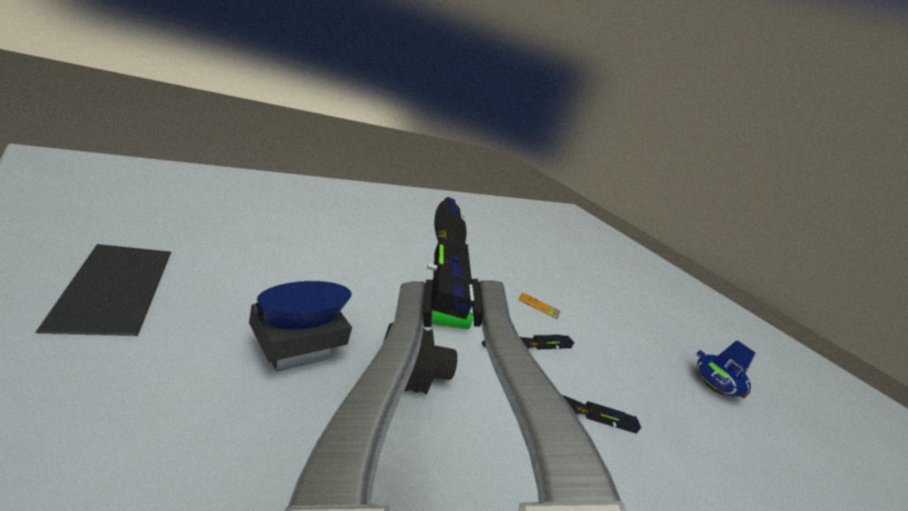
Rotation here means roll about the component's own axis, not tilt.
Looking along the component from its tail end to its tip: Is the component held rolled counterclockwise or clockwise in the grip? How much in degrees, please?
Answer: 20 deg clockwise

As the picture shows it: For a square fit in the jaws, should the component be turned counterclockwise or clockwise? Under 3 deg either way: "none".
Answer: counterclockwise

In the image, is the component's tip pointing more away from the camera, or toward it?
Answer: away
